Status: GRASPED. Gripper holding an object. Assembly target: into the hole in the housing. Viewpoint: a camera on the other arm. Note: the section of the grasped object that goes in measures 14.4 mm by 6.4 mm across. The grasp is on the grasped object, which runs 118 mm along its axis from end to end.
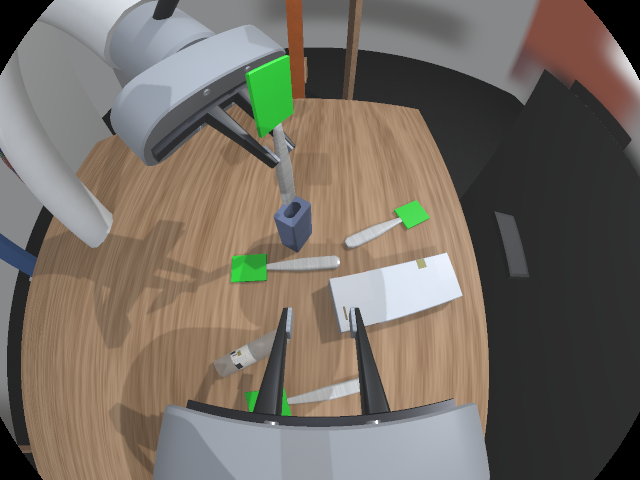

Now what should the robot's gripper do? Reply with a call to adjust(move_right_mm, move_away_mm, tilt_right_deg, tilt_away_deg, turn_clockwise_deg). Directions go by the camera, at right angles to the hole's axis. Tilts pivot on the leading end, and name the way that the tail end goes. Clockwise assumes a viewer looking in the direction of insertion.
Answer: adjust(1.3, 1.2, 0, 0, 0)
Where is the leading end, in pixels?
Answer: x=289, y=201
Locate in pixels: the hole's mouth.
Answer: x=292, y=209
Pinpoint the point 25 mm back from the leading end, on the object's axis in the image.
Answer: x=286, y=181
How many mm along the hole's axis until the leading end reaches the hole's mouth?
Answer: 15 mm
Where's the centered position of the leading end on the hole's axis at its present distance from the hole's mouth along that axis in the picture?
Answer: x=290, y=199
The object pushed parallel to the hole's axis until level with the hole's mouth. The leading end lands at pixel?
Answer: x=291, y=211
